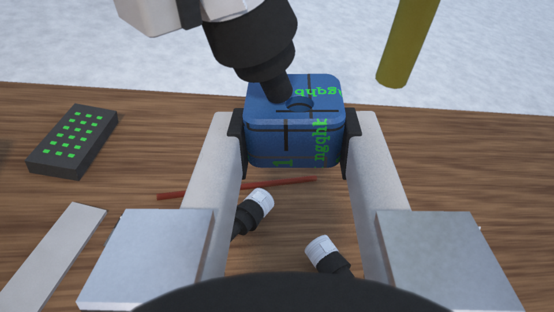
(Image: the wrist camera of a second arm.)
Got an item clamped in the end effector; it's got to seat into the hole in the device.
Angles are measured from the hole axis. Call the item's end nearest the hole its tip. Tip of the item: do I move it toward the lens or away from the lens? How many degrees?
Toward the lens, 13°
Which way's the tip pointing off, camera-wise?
Away from the camera.
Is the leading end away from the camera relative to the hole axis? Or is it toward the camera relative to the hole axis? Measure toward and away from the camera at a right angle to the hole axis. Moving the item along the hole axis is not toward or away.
away
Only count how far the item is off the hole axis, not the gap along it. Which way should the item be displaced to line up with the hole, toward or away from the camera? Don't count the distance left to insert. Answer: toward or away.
toward
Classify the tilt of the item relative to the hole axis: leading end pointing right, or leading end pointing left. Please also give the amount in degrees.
16° right
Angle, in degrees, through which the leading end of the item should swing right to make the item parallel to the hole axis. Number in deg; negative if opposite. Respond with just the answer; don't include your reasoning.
-16
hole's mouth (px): (299, 103)
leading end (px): (280, 93)
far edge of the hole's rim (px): (299, 95)
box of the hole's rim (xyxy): [285, 95, 313, 111]
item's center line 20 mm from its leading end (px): (260, 50)
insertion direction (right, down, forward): [0.03, 0.73, 0.68]
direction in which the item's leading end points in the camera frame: [0.31, 0.53, 0.79]
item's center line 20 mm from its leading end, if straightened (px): (278, 39)
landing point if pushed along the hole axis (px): (280, 101)
